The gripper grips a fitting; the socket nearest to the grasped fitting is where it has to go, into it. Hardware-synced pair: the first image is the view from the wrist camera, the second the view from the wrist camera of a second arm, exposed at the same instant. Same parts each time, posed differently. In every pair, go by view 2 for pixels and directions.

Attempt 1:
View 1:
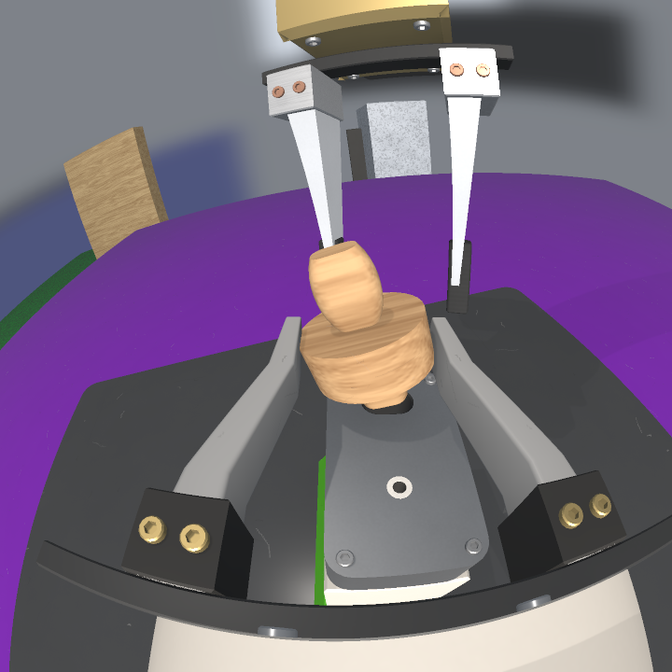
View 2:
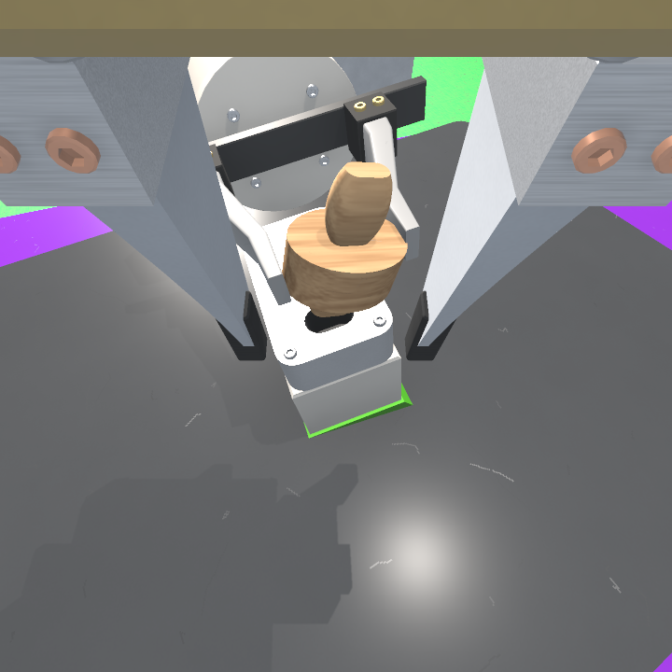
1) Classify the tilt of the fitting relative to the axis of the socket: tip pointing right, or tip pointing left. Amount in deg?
19 deg left
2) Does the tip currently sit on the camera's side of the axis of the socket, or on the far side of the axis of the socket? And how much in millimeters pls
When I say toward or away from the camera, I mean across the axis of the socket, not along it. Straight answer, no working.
1.5 mm to the far side
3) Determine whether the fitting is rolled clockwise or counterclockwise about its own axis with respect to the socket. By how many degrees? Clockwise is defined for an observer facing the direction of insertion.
2 deg clockwise
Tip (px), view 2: (329,307)
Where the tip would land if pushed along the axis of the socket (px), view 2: (331,312)

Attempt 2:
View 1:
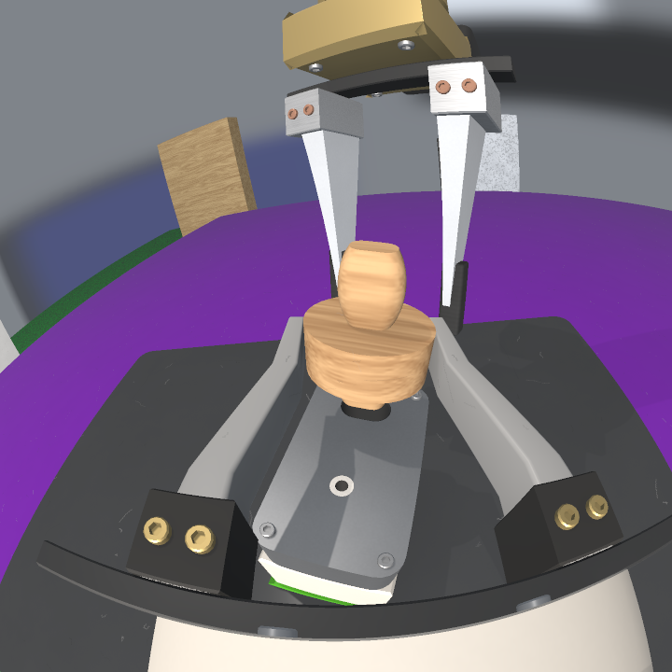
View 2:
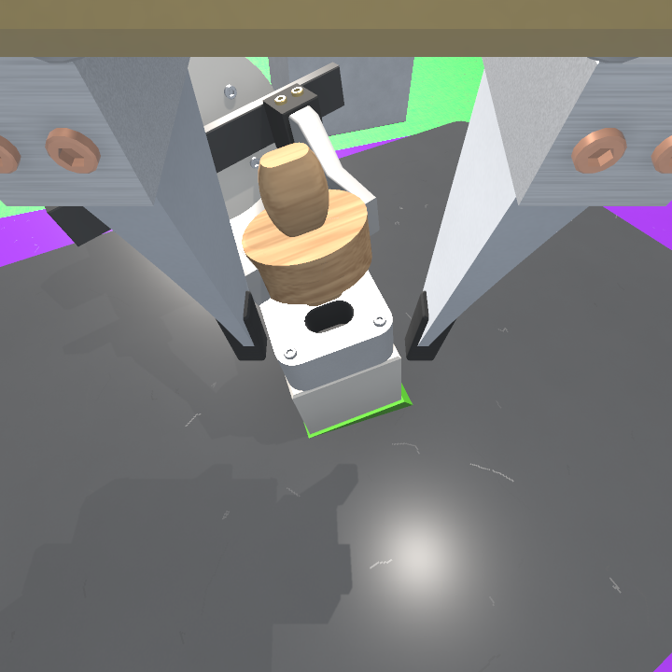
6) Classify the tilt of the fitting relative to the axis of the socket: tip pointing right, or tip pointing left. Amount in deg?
1 deg right
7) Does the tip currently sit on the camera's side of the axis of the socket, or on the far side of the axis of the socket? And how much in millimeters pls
4.1 mm to the far side
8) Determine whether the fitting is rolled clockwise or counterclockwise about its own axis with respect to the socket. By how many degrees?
1 deg counterclockwise
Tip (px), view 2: (323,294)
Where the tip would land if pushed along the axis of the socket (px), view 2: (326,308)

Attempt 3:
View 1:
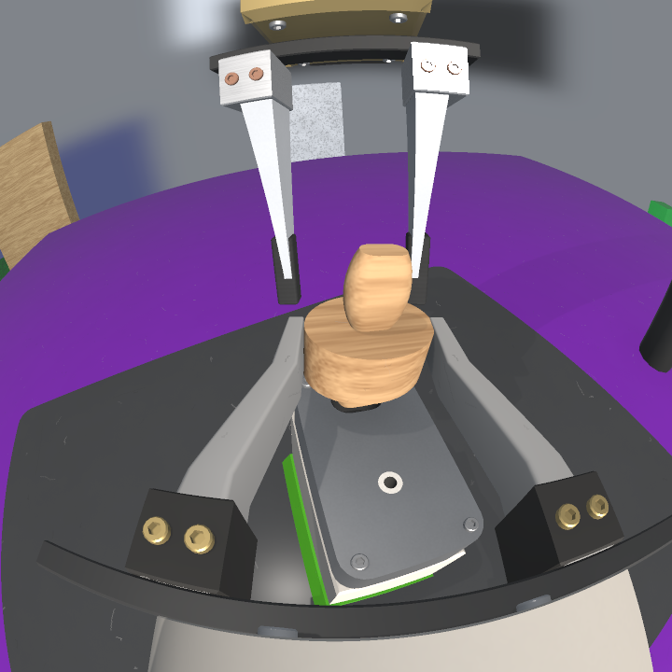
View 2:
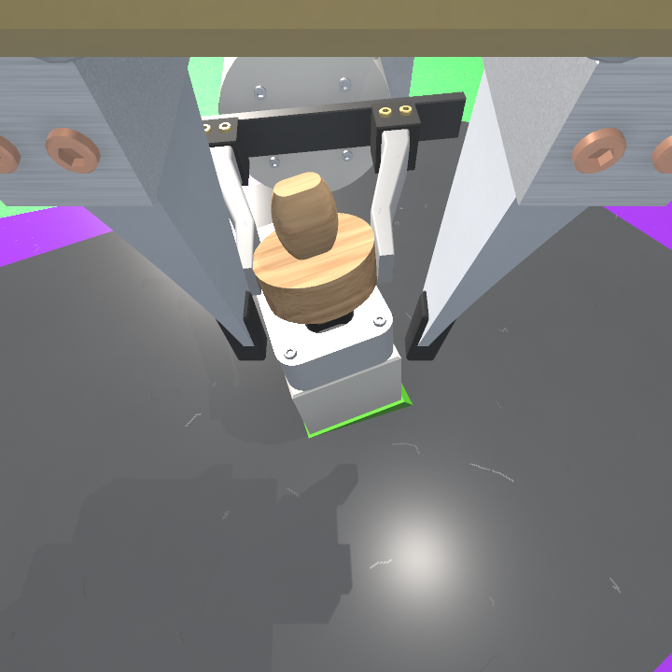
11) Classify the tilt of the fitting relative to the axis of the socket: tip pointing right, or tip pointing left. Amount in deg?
0 deg
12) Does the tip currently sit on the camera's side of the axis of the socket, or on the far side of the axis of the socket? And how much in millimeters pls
1.0 mm to the far side
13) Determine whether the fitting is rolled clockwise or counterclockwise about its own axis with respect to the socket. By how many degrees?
0 deg
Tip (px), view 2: (328,311)
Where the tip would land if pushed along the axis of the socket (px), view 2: (329,314)

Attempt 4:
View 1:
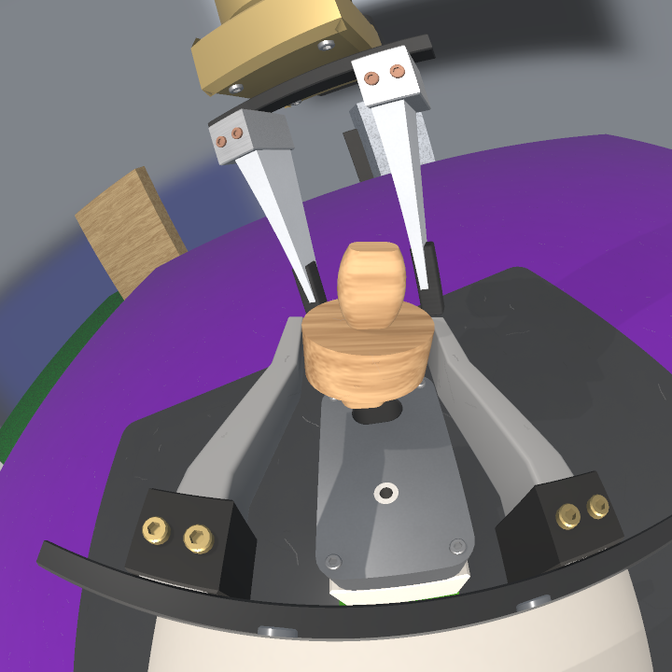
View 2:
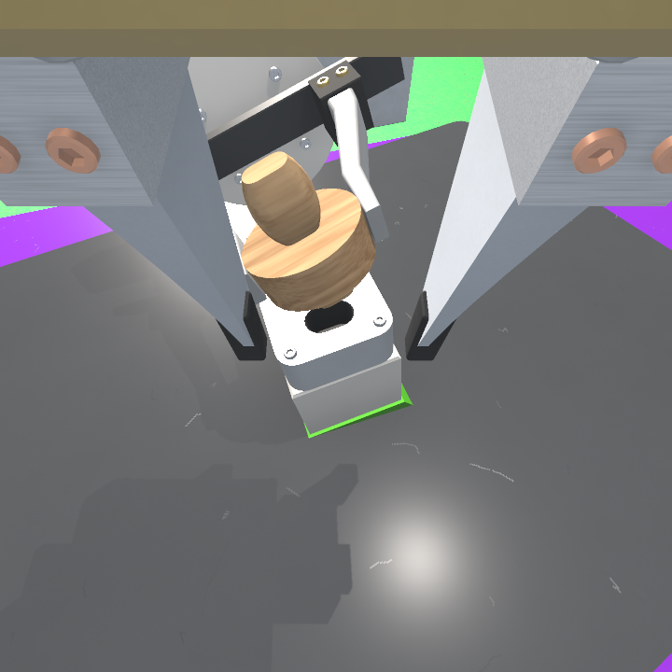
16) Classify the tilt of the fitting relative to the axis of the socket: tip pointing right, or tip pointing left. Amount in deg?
11 deg right
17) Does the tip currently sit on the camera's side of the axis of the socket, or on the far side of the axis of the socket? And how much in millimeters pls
2.5 mm to the far side
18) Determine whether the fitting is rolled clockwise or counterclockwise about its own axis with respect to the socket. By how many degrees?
4 deg counterclockwise
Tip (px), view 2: (334,293)
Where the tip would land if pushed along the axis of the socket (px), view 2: (337,309)

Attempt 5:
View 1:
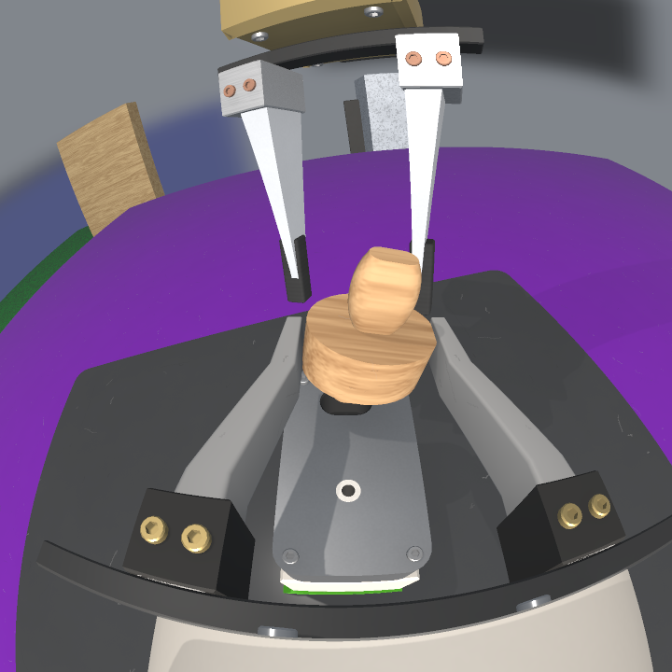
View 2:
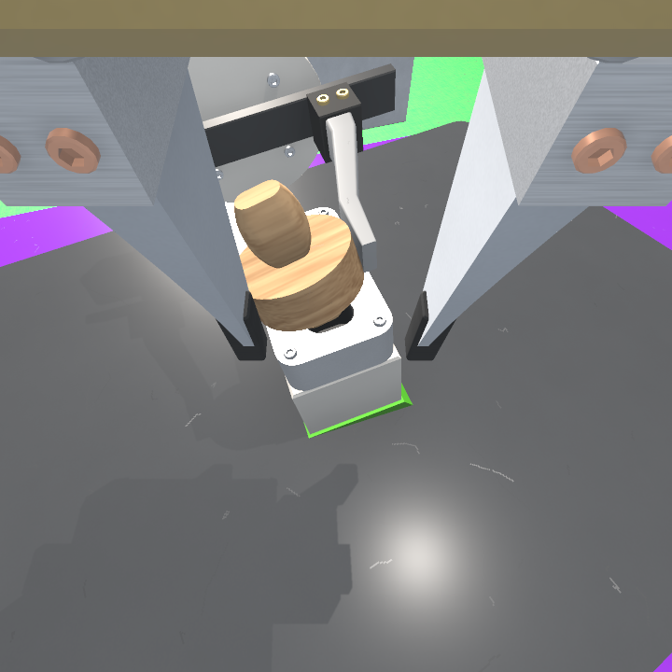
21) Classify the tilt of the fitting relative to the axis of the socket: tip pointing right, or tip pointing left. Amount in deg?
9 deg right
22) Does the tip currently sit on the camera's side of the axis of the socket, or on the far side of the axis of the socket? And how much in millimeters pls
1.1 mm to the camera's side
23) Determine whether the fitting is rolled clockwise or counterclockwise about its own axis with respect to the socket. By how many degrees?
0 deg
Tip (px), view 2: (322,314)
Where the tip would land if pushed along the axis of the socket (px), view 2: (324,319)
